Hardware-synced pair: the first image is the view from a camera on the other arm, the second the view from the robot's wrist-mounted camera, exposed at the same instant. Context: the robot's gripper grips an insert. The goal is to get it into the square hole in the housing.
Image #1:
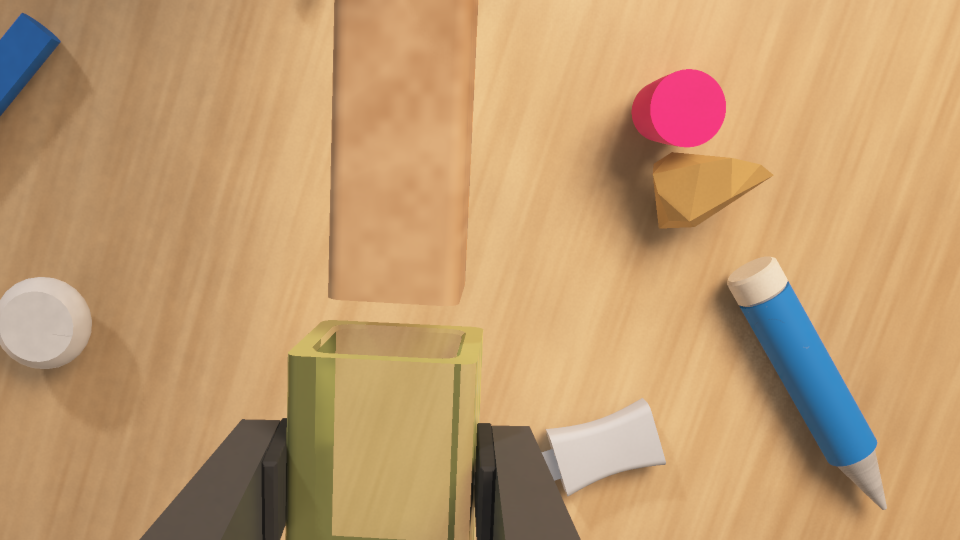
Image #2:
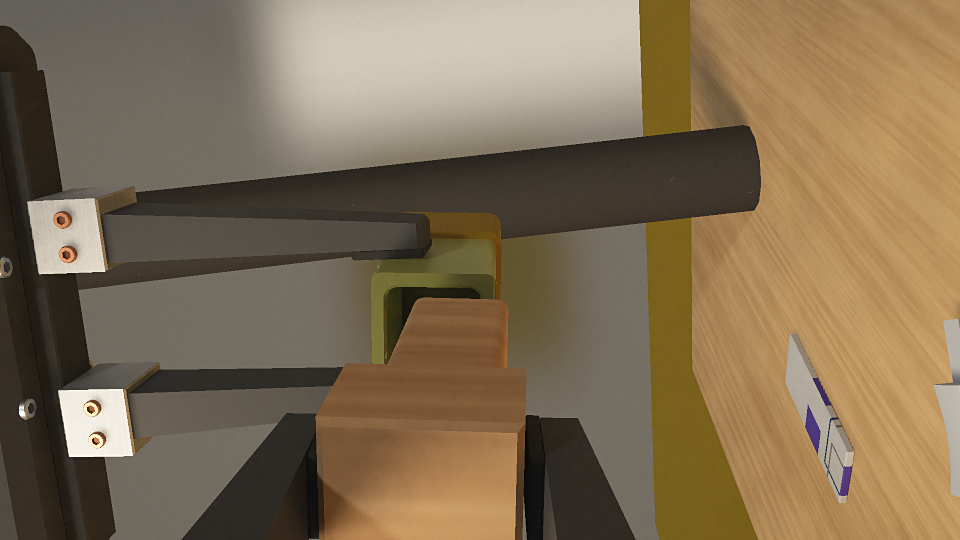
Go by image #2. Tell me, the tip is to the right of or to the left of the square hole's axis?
Right

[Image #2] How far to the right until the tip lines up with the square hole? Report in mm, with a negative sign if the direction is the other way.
-6.0

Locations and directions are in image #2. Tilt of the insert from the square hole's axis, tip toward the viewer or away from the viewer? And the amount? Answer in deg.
1 degree toward

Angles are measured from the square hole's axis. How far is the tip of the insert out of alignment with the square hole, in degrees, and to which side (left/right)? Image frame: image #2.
2 degrees, right

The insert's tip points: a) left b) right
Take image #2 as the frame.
b

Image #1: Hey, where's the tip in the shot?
[399, 289]

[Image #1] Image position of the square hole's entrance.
[392, 340]

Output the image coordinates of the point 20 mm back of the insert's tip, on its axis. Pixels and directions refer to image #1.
[404, 162]

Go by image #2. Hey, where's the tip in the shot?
[460, 344]

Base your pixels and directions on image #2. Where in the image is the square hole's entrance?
[433, 333]

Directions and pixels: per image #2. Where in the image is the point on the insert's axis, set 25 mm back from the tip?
[450, 386]

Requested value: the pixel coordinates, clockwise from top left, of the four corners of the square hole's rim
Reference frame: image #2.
[386, 287], [481, 288], [479, 378], [387, 377]

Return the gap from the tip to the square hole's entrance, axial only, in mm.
6.8

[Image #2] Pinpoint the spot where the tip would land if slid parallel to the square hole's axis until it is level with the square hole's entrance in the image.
[461, 334]

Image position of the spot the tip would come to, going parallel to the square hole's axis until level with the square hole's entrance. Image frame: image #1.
[398, 332]
